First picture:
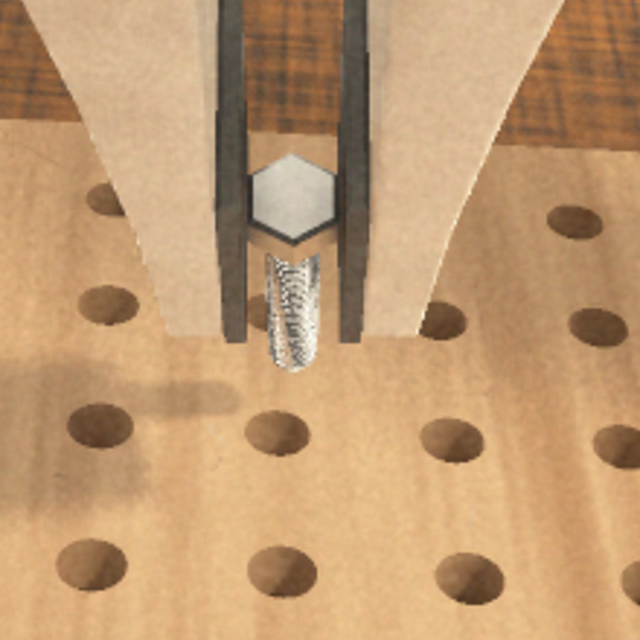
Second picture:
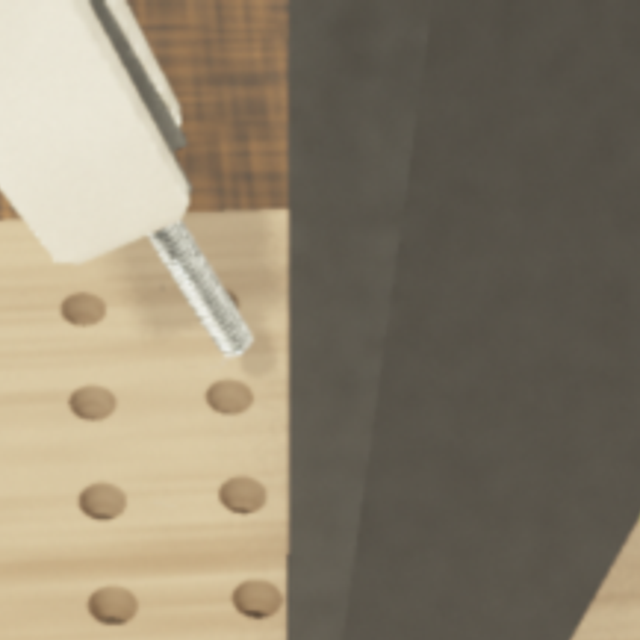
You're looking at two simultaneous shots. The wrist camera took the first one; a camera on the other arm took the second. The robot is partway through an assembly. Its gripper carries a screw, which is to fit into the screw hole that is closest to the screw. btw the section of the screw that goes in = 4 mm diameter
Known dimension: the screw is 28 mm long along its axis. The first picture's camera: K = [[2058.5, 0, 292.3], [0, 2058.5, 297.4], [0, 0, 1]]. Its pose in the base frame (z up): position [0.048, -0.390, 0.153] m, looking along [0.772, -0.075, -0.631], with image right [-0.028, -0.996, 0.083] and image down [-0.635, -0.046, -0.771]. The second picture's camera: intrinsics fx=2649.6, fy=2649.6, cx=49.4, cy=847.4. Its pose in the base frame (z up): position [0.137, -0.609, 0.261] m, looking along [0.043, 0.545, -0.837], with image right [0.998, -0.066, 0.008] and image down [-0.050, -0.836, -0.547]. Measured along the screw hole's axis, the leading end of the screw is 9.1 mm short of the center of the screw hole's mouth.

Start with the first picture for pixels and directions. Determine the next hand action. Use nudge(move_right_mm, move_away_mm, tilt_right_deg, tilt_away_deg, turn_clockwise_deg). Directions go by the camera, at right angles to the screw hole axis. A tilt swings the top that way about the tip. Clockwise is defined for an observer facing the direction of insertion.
nudge(-0.5, -0.2, 2, 28, 0)

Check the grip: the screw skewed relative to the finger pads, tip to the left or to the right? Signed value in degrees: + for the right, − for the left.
0
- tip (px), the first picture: (292, 349)
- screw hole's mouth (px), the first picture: (277, 433)
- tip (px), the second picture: (236, 344)
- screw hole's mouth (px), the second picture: (229, 396)
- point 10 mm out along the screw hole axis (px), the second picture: (235, 335)
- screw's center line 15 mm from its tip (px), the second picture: (179, 251)
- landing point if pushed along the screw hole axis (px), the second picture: (231, 400)
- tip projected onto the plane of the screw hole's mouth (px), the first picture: (283, 431)
